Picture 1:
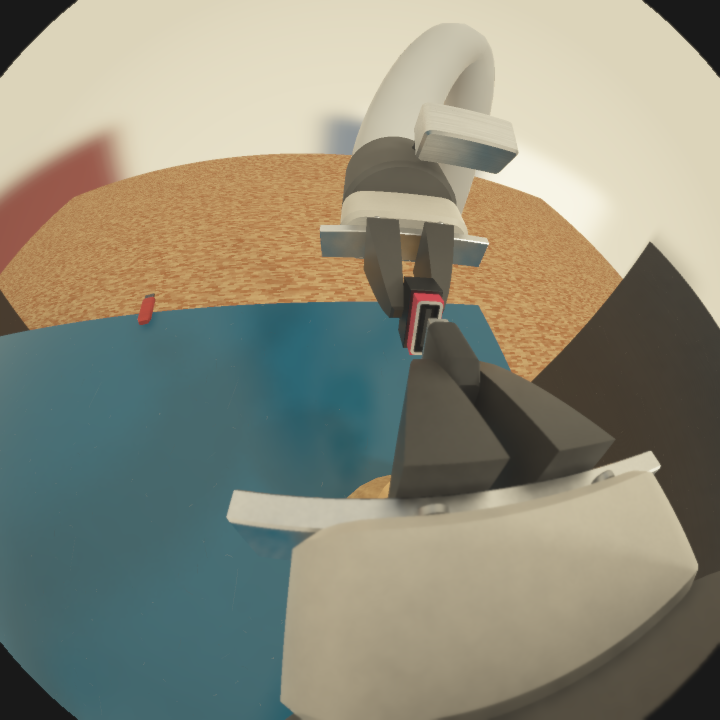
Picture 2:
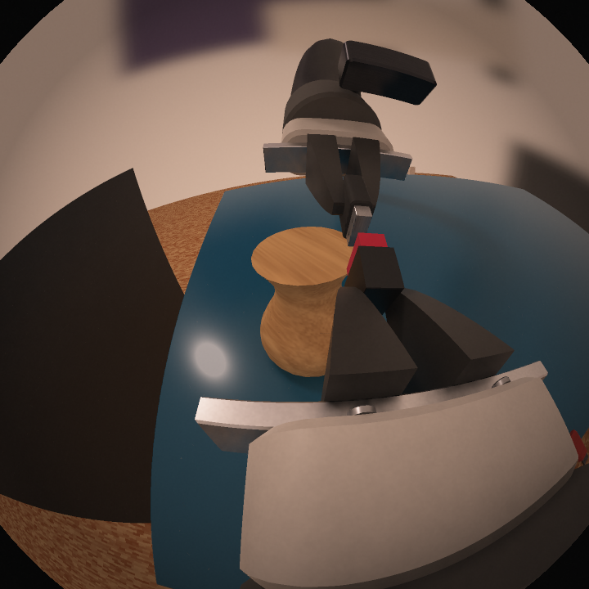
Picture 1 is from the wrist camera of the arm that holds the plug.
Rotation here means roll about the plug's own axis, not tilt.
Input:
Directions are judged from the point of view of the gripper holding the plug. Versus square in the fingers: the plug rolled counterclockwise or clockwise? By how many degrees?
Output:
0°
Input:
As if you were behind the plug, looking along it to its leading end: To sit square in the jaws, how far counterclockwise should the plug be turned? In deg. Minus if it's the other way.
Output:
0
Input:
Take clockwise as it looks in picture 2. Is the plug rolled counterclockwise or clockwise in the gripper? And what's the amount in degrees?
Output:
0°
